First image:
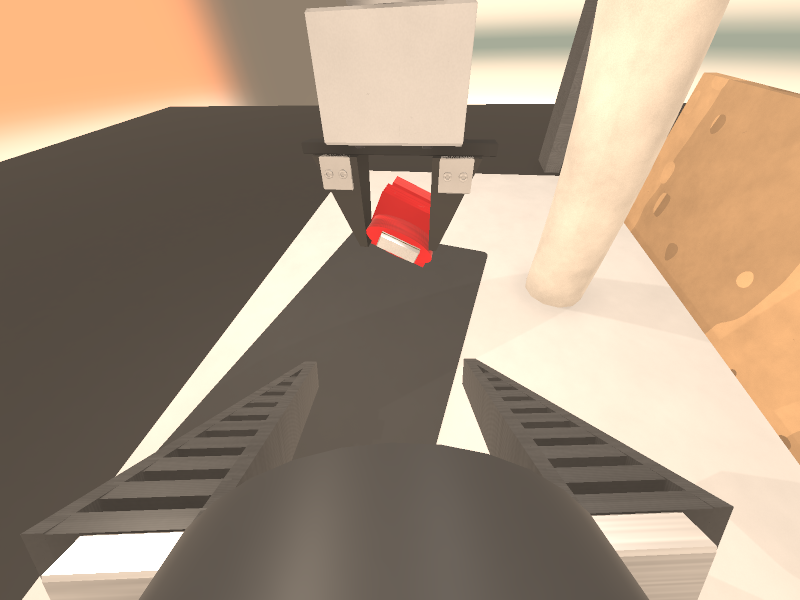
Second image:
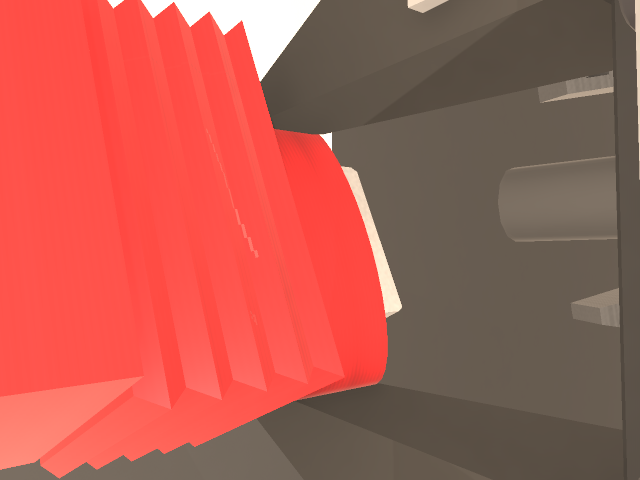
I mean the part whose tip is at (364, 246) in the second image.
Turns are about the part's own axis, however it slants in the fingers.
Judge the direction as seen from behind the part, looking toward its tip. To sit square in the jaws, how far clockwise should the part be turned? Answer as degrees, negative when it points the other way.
+24
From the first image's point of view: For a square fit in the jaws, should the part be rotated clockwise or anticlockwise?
anticlockwise
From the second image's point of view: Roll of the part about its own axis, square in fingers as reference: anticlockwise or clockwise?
anticlockwise
